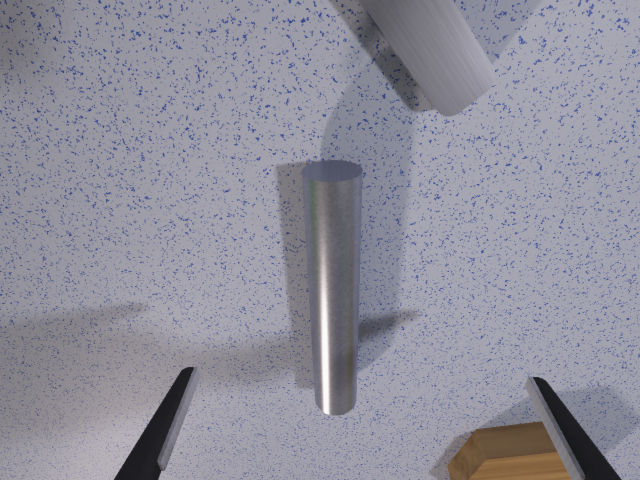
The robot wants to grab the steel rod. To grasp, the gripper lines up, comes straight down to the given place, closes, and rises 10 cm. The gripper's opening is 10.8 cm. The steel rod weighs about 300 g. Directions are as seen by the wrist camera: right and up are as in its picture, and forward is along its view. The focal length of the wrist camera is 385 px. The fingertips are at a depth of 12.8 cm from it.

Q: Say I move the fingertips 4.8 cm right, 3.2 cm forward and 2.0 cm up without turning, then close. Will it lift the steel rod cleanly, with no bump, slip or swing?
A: No.

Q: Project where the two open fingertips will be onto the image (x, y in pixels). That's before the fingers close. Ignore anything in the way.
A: [338, 297] and [602, 303]

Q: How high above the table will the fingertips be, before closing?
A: 0.7 cm

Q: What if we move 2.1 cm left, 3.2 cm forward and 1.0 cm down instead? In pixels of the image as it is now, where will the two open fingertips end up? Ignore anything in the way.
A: [173, 369] and [432, 377]

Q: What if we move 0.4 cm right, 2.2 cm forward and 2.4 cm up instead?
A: [226, 292] and [504, 298]

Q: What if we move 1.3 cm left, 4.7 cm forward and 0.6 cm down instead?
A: [203, 348] and [441, 355]

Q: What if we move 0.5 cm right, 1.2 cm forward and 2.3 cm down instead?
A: [223, 422] and [521, 432]

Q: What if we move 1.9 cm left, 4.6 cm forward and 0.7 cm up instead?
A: [190, 320] and [429, 326]

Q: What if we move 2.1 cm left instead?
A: [136, 371] and [461, 380]

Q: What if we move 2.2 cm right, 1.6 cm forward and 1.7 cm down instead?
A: [271, 402] and [563, 412]
